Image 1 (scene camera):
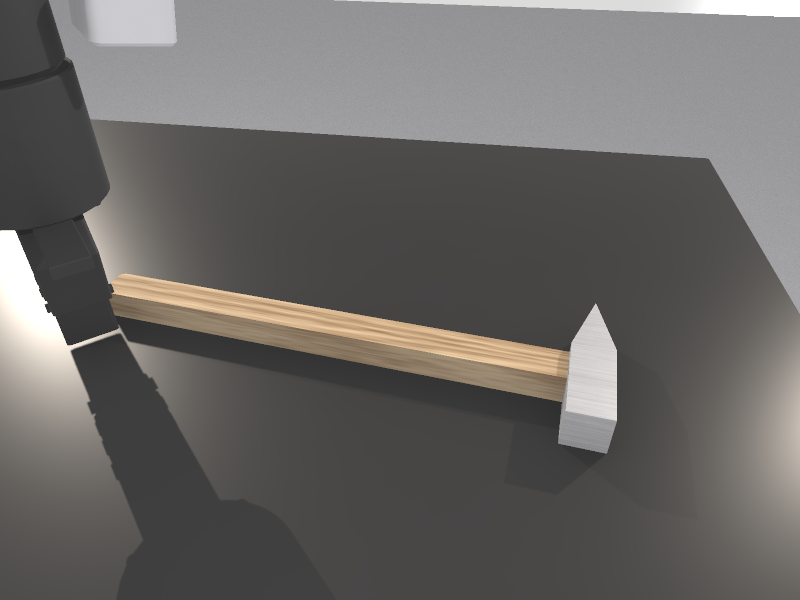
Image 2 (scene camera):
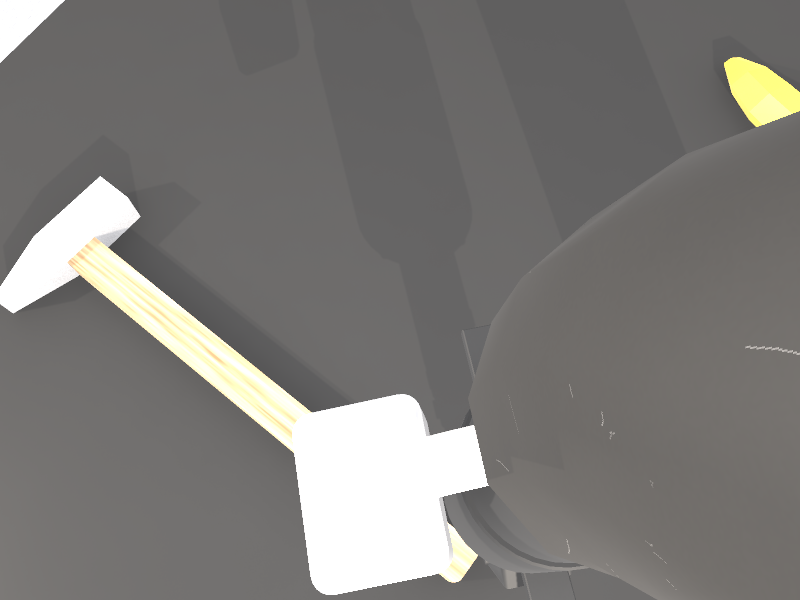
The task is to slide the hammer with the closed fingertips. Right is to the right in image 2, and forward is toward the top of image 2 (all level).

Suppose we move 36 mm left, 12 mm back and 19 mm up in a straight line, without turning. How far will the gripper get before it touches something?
About 9 mm
